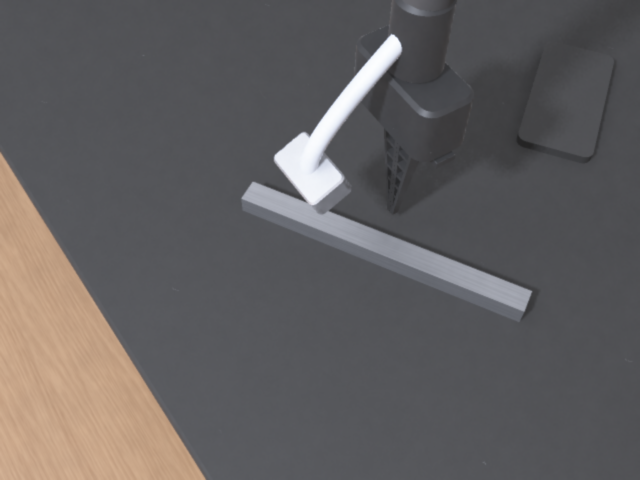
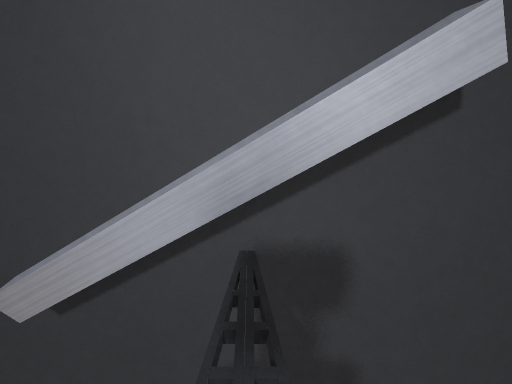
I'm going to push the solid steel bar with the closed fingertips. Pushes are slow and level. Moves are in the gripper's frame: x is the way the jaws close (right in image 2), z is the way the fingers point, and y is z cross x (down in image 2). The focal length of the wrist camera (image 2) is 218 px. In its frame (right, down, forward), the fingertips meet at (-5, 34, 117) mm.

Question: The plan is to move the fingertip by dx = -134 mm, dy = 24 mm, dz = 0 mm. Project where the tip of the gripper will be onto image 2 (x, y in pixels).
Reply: (8, 285)

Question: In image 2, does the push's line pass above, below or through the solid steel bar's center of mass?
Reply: Below it

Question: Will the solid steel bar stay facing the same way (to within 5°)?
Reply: No

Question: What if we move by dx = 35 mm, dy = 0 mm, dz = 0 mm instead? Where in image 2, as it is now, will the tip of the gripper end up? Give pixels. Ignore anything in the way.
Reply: (311, 256)
